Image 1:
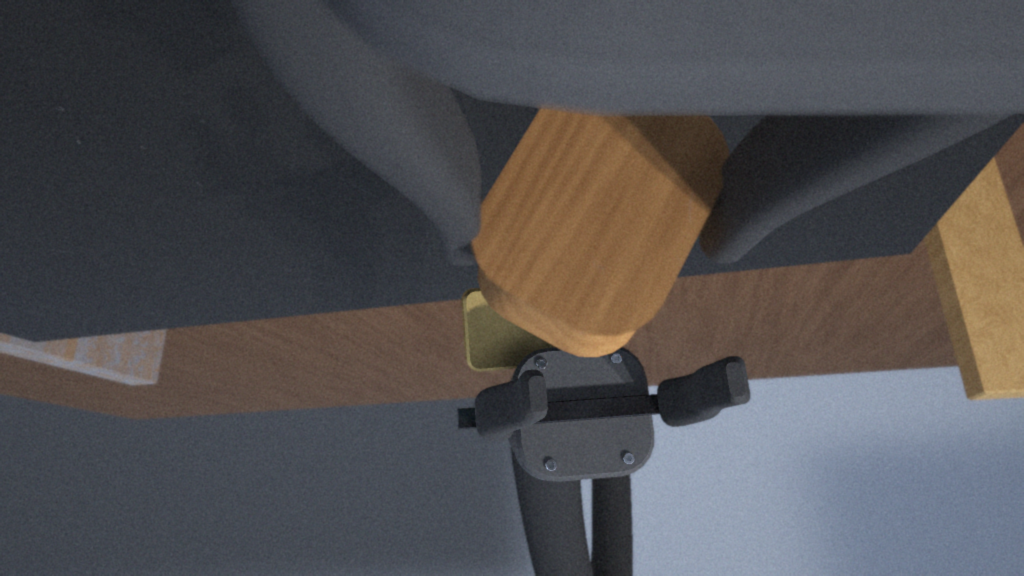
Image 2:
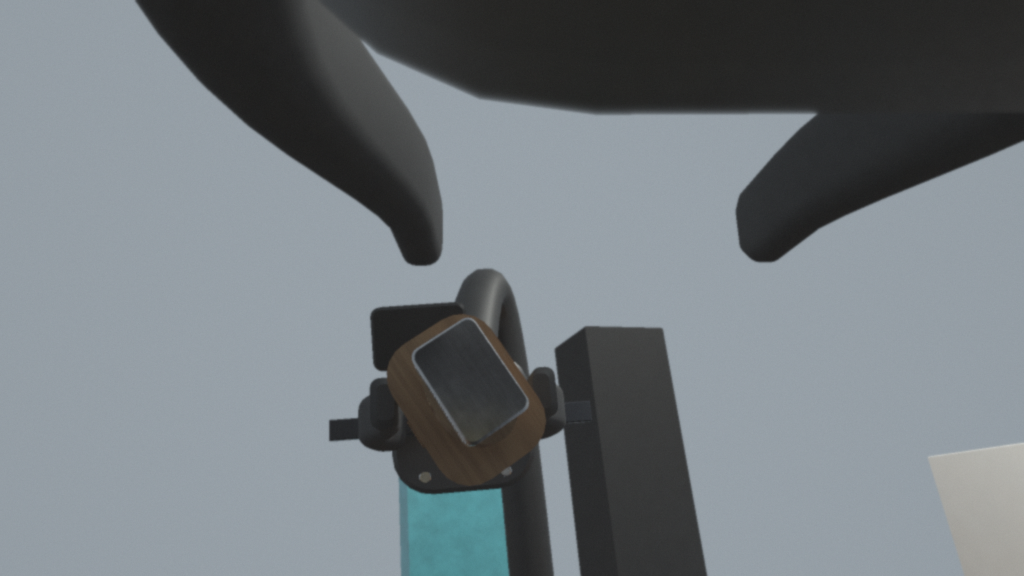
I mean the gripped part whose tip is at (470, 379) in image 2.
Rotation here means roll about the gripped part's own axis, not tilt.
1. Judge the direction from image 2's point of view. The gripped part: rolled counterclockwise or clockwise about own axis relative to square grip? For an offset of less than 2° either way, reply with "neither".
Counterclockwise
